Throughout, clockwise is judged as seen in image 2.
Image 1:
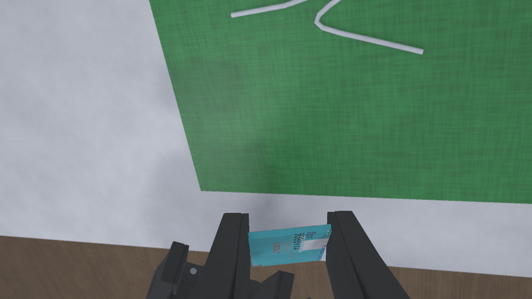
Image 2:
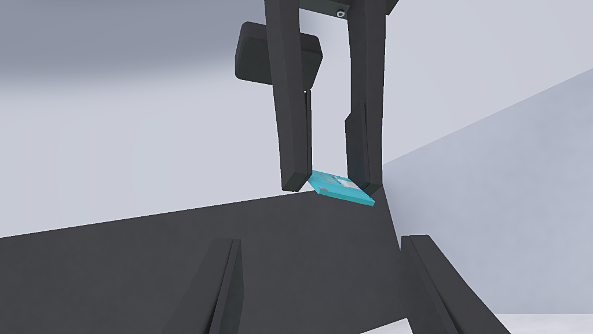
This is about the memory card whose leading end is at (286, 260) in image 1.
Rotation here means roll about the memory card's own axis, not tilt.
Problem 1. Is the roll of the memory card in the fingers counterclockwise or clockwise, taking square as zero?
clockwise

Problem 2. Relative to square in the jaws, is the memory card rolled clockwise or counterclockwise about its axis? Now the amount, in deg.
5° clockwise

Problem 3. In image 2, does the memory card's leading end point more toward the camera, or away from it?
toward
